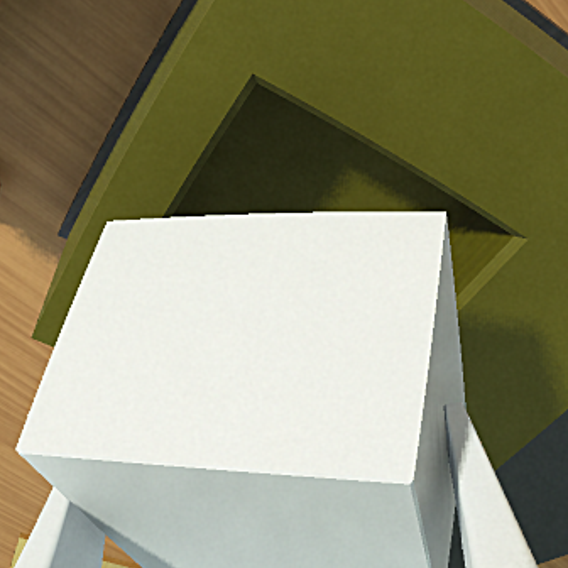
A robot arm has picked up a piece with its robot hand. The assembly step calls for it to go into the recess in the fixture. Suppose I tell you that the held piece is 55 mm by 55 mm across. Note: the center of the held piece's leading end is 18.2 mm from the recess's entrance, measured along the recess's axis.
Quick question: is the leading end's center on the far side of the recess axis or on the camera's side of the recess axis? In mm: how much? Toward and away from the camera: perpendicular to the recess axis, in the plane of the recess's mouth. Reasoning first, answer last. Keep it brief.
Leading end at [304, 319], recess at [309, 275]
Gap along the axis ≈ 18.2 mm
Pushed straight in, it lands at [302, 261]
Its miss has a component of 14.5 px towards the camera
Scale that way ≈ 4.11 px/mm
Offset = 14.5 / 4.11 = 3.5 mm
Final answer: Camera's side, 3.5 mm

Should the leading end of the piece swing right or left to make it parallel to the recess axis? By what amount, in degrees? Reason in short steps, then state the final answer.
Leading end at [304, 319]
30 mm back along its center line: [269, 469]
If it were straight, that would be at [307, 444]
The difference has a component of 39.3 px left
At about 6.4 px/mm, that's 39.3 / 6.4 = 6.1 mm
Its rear end leans asin(6.1 / 30) = 12° that way, so its leading end points right
Final answer: Left, 12 degrees

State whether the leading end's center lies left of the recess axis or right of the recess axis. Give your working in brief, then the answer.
Leading end at [304, 319], recess at [309, 275]
Gap along the axis ≈ 18.2 mm
Pushed straight in, it lands at [302, 261]
Its miss has a component of 6.1 px left
Scale that way ≈ 5.08 px/mm
Offset = 6.1 / 5.08 = 1.2 mm
Final answer: Left

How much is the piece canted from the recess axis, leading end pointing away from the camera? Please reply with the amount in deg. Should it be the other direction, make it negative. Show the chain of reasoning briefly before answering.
If it were straight, the piece would be seen about 39° from end-on
It's seen about 55° from end-on
Its rear end leans 55 - 39 = 16° away from the camera, so its leading end points towards the camera
Final answer: -16

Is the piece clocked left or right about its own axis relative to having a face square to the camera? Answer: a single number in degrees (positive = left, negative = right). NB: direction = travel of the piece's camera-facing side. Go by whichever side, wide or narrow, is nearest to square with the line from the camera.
20
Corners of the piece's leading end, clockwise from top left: [108, 219], [446, 210], [466, 407], [209, 394]
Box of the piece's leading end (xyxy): [108, 210, 466, 407]
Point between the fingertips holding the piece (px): [264, 455]
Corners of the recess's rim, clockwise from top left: [256, 86], [516, 241], [347, 417], [114, 315]
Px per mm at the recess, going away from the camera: 4.1
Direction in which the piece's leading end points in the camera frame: [0.19, -0.88, 0.44]
